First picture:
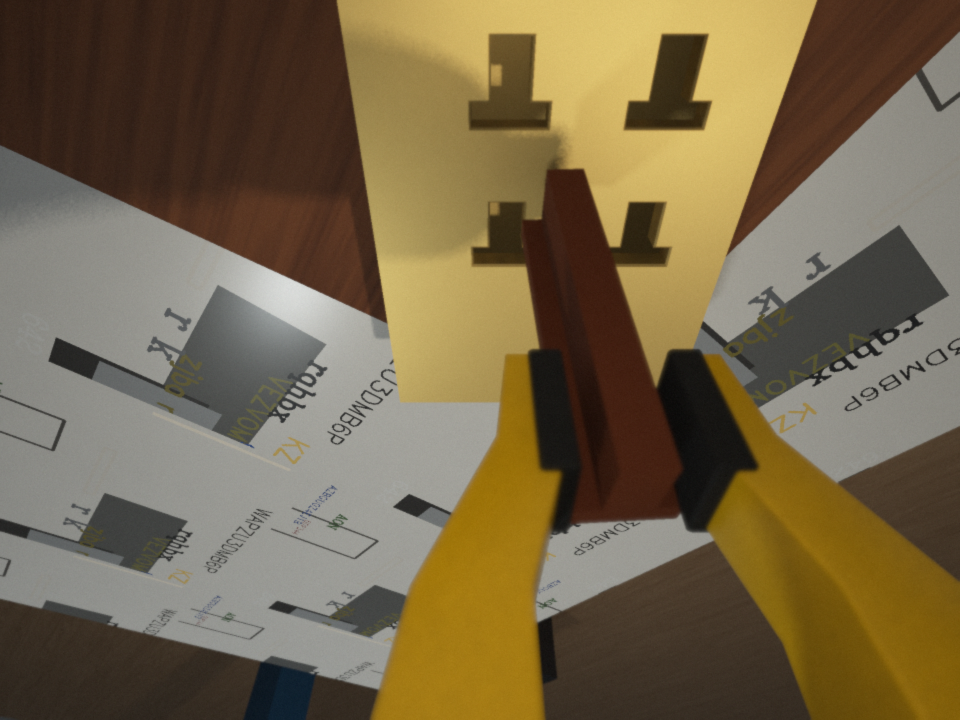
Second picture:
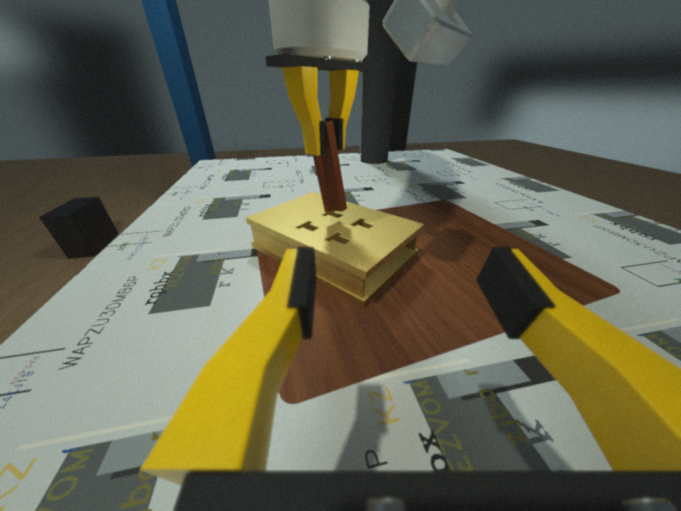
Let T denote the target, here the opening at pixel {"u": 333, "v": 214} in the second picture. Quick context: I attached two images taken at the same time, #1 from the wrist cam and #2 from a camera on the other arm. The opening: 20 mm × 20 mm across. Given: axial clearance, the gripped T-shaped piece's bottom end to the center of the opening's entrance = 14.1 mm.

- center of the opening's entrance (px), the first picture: (506, 235)
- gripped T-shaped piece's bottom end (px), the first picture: (560, 203)
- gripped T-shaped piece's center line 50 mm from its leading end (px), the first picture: (598, 351)
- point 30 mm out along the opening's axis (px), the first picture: (510, 290)
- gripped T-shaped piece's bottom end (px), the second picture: (337, 209)
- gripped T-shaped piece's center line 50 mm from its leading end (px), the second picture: (328, 159)
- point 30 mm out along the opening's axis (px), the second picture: (333, 188)
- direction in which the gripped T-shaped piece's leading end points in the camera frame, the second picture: [0.18, 0.86, 0.48]
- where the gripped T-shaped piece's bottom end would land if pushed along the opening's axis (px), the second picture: (337, 221)
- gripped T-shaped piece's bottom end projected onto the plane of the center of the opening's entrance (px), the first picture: (554, 182)

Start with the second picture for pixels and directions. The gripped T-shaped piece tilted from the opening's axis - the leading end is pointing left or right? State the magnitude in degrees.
right, 10 degrees

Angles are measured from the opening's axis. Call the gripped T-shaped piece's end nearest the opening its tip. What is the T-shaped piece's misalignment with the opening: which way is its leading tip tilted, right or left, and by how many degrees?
Right, 10 degrees

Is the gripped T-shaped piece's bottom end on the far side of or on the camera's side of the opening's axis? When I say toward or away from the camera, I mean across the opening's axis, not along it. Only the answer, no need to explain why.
camera's side

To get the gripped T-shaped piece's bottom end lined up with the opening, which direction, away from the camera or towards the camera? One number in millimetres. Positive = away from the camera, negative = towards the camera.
+20.3

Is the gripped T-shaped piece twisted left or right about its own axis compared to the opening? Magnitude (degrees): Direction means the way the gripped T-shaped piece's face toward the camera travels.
0 degrees

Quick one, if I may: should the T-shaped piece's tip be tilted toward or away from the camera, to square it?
Away

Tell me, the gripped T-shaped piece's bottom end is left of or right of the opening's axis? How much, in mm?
right, 3.9 mm

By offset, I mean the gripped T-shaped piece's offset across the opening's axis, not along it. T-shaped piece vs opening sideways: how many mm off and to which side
3.9 mm, right
